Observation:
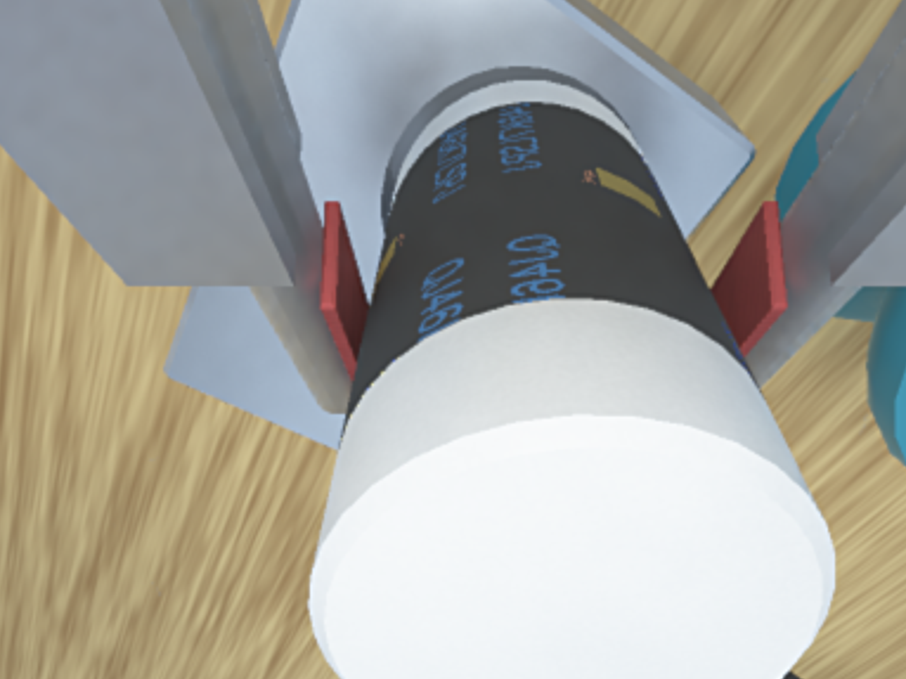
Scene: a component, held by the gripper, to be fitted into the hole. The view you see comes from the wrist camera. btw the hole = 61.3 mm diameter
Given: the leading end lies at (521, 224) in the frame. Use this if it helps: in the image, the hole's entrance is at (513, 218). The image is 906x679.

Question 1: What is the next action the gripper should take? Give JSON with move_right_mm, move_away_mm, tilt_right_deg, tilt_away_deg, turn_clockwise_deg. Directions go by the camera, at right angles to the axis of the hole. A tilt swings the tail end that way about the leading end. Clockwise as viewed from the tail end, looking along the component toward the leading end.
{"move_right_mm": -1.6, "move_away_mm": -0.4, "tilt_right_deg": 0, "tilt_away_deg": 1, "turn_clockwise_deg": 0}
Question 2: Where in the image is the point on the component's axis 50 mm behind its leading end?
(533, 334)
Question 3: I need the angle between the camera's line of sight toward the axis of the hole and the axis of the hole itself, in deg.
22°
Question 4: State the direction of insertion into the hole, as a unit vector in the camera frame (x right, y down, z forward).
[-0.01, -0.70, 0.71]
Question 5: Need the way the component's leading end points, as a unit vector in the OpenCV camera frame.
[0.00, -0.69, 0.72]
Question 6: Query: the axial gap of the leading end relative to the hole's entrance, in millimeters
3.0 mm
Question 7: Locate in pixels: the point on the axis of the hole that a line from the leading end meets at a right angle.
(514, 223)
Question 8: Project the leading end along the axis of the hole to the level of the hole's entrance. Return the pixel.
(520, 218)
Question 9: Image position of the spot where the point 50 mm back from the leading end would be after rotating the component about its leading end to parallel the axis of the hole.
(536, 337)
